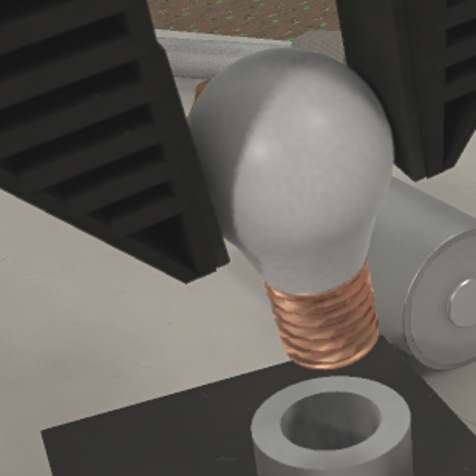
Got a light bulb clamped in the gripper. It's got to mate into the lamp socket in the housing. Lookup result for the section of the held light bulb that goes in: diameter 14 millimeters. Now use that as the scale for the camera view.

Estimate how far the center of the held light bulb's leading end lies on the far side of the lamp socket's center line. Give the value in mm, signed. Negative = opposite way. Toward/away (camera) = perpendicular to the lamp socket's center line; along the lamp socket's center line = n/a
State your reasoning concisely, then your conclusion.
Leading end at (331, 337), lamp socket at (330, 419)
Gap along the axis ≈ 14.1 mm
Pushed straight in, it lands at (339, 419)
Its miss has a component of 0.9 px closer to the camera
Scale that way ≈ 3.96 px/mm
Offset = 0.9 / 3.96 = 0.2 mm
Answer: -0.2

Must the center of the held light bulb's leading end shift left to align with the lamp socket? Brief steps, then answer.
Leading end at (331, 337), lamp socket at (330, 419)
Gap along the axis ≈ 14.1 mm
Pushed straight in, it lands at (339, 419)
Its miss has a component of 8.4 px right
Scale that way ≈ 6.85 px/mm
Offset = 8.4 / 6.85 = 1.2 mm
Answer: yes

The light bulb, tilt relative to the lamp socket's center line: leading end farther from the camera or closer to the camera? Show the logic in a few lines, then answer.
If it were straight, the light bulb would be seen about 60° from end-on
It's seen about 48° from end-on
Its back end leans 60 - 48 = 12° closer to the camera, so its leading end points farther from the camera
Answer: farther

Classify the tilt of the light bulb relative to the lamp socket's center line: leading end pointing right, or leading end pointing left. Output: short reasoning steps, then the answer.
Leading end at (331, 337)
30 mm back along its center line: (288, 153)
If it were straight, that would be at (311, 127)
The difference has a component of 25.4 px left
At about 8.3 px/mm, that's 25.4 / 8.3 = 3.1 mm
Its back end leans asin(3.1 / 30) = 6° that way, so its leading end points right
Answer: right
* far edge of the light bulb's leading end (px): (327, 306)
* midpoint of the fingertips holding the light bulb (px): (299, 195)
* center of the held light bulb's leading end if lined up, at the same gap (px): (322, 337)
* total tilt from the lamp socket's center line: 13°
